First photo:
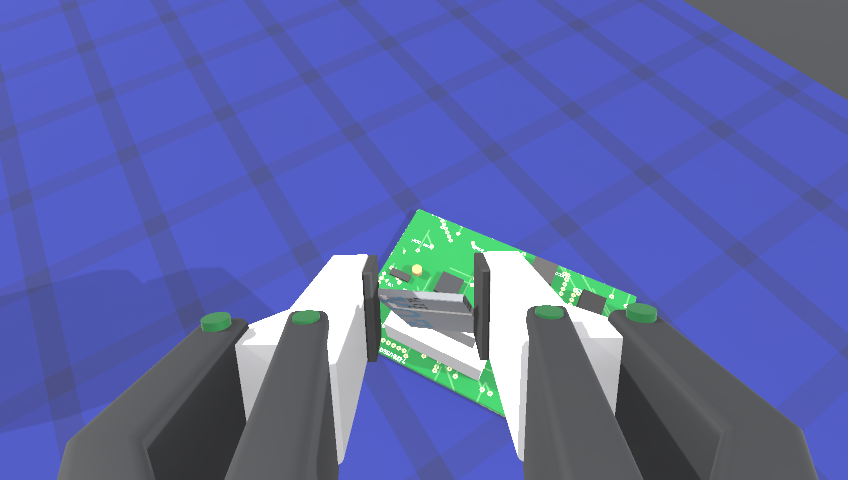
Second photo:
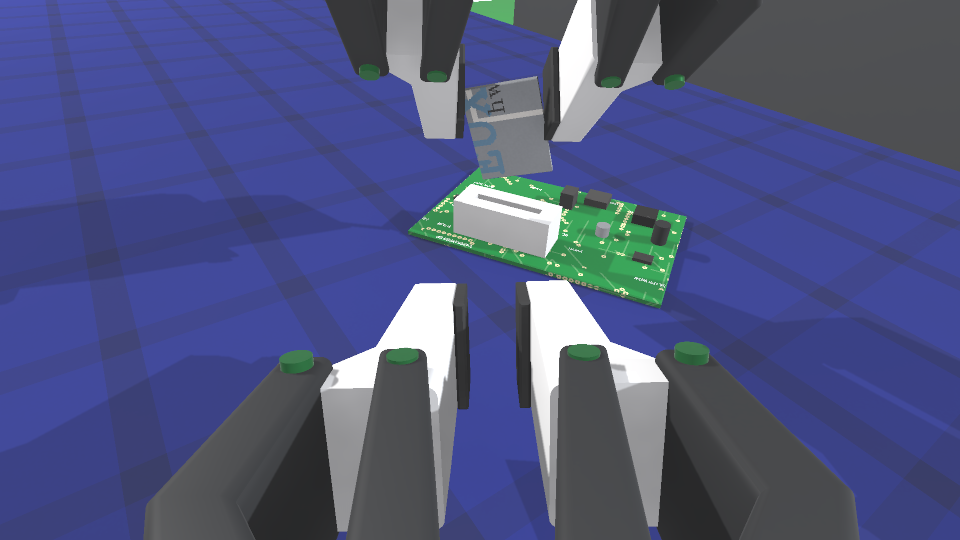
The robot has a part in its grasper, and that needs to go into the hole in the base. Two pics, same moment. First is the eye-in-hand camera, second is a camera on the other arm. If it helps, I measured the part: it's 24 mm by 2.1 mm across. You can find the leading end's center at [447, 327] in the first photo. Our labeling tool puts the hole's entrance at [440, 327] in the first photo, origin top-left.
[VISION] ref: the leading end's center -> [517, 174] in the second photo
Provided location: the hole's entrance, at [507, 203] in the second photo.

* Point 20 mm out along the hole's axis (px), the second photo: [511, 151]
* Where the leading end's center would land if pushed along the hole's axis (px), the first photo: [446, 341]

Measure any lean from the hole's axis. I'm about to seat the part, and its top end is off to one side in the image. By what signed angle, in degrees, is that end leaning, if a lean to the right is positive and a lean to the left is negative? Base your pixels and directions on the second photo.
-14.8°

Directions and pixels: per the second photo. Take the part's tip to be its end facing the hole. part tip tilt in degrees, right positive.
14.8
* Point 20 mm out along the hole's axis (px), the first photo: [441, 305]

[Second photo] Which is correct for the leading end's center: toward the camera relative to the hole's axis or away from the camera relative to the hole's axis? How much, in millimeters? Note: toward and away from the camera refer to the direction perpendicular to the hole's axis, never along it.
Toward, 4.6 mm
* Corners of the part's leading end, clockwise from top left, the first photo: [412, 320], [486, 327], [485, 334], [411, 327]

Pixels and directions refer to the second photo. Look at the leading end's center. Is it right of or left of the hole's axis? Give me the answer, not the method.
Right

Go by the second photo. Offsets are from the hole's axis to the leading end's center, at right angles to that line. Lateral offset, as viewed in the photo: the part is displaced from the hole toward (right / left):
Right
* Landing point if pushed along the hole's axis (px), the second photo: [514, 210]

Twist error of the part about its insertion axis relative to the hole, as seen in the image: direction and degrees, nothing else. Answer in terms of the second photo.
counterclockwise 16.2°

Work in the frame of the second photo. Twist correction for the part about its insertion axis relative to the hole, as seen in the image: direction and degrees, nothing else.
clockwise 16.2°
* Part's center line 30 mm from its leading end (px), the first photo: [419, 297]
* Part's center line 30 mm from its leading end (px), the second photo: [499, 90]

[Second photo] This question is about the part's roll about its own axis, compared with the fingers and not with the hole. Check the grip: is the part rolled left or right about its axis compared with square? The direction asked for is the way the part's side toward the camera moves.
Left

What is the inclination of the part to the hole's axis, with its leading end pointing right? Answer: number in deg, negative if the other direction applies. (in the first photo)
15.0
